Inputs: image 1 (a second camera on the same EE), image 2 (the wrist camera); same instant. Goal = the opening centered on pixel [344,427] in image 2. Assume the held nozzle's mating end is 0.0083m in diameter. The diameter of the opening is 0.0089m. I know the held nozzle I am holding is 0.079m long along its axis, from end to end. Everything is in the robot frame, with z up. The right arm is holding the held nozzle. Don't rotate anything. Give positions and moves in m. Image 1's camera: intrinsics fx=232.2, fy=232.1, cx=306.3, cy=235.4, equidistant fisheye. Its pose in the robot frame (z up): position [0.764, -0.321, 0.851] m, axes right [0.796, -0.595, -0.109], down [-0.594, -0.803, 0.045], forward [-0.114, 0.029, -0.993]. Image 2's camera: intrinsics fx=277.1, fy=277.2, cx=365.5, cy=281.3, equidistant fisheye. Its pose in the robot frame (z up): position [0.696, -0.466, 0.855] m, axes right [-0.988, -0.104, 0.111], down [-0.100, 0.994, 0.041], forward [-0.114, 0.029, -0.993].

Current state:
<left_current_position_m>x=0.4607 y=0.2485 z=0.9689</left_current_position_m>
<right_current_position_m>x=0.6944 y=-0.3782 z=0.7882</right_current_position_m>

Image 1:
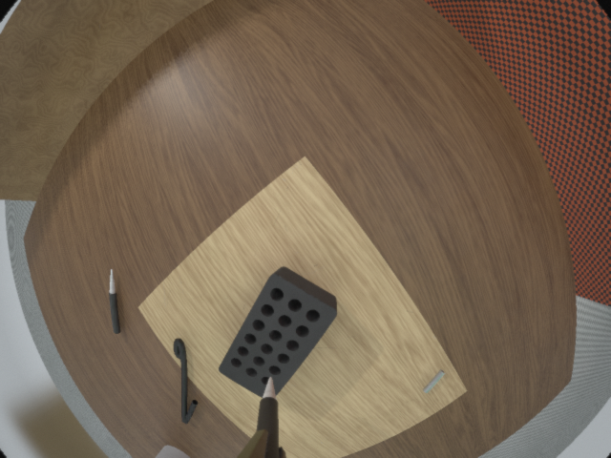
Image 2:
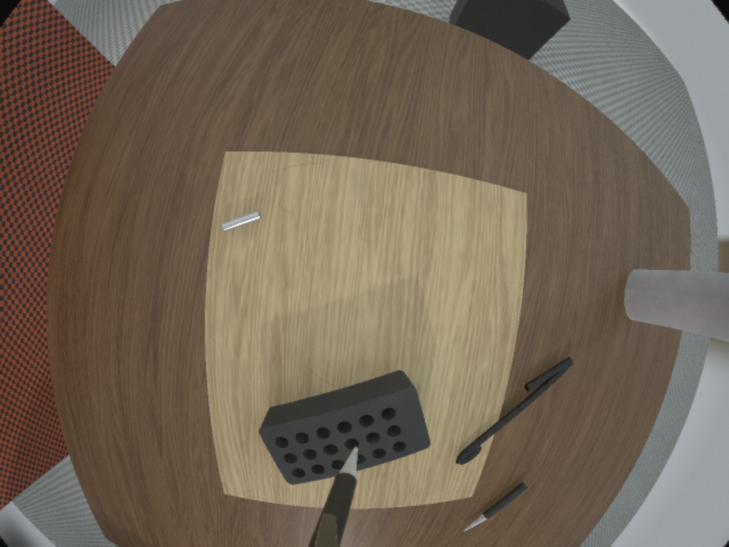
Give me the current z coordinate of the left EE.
0.9689
